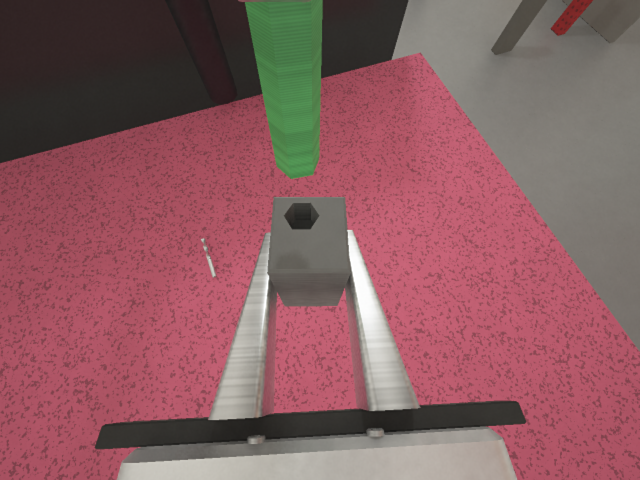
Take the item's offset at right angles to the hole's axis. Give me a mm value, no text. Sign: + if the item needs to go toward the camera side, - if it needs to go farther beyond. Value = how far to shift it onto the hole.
1.9

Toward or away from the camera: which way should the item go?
Toward the camera

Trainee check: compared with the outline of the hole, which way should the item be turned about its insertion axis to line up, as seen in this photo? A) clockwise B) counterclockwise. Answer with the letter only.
A

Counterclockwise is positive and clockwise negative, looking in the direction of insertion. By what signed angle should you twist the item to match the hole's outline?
-12.8°
